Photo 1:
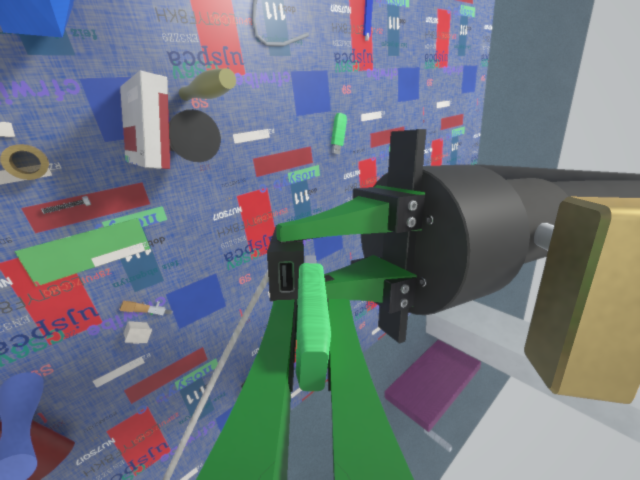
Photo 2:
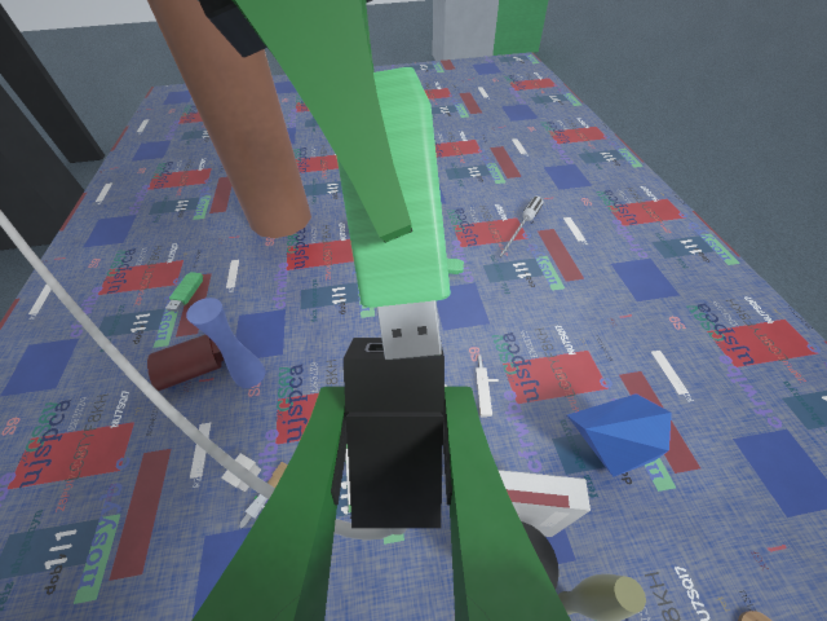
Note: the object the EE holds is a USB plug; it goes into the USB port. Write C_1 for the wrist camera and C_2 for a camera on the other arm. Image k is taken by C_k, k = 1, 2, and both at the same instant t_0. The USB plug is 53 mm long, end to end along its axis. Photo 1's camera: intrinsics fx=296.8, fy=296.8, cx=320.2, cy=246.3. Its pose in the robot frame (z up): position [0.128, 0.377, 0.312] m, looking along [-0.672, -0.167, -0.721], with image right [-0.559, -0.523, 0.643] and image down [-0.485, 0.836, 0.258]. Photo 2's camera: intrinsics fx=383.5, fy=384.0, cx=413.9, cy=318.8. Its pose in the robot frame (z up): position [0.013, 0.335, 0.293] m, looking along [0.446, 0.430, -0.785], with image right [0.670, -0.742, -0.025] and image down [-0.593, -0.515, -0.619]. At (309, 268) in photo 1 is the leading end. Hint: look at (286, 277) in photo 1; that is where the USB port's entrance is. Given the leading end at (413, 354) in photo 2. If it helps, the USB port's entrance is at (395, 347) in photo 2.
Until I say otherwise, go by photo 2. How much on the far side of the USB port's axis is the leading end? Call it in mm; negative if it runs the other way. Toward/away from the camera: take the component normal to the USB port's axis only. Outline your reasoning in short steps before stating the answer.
Photo 2: leading end at (413, 354), USB port at (395, 347)
Photo 1: leading end at (309, 268), USB port at (286, 277)
Let g be the gap along the axis, d the offset away from photo 2's camera, and s the offset to the right in photo 2
s ≈ 4.1 mm
In photo 2 it looks -1.5 mm out along the axis: 0.94 g + 0.33 d - 0.01 s = -1.5
In photo 1 it looks 8.9 mm across the axis (right is positive): -0.98 d - 0.18 s = 8.9
Solving: g = 1.9 mm, d = -9.8 mm
So: -9.8
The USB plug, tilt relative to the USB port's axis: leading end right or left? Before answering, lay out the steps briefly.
Leading end at (413, 354)
50 mm back along its center line: (379, 95)
If it were straight, that would be at (413, 92)
The difference has a component of 34.4 px left
At about 5.54 px/mm, that's 34.4 / 5.54 = 6.2 mm
Its tail end leans asin(6.2 / 50) = 7° that way, so its leading end points right
So: Right
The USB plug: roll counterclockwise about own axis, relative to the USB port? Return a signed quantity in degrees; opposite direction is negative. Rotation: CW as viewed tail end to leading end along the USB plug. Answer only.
-4
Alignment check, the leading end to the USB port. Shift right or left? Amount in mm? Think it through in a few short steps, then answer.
Leading end at (413, 354), USB port at (395, 347)
Gap along the axis ≈ 1.9 mm
Pushed straight in, it lands at (413, 362)
Its miss has a component of 18.2 px right
Scale that way ≈ 4.39 px/mm
Offset = 18.2 / 4.39 = 4.1 mm
So: Left, 4.1 mm
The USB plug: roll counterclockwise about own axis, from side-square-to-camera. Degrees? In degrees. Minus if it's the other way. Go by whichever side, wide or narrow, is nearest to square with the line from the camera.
-7
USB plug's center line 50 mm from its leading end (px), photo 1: (313, 363)
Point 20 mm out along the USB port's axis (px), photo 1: (283, 299)
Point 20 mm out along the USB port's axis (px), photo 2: (394, 263)
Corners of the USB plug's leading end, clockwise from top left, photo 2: (387, 353), (441, 347), (441, 355), (384, 360)
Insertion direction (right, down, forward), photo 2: [0.00, 0.96, 0.26]
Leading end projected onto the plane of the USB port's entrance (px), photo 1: (309, 266)
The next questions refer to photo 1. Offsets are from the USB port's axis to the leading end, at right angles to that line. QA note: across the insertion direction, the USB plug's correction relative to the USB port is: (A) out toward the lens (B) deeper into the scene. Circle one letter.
B
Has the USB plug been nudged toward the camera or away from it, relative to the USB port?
Toward it
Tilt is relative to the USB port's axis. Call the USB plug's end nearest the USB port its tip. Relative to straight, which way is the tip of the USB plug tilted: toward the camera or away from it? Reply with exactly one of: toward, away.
toward
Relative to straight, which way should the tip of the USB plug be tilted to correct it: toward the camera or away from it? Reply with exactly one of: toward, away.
away
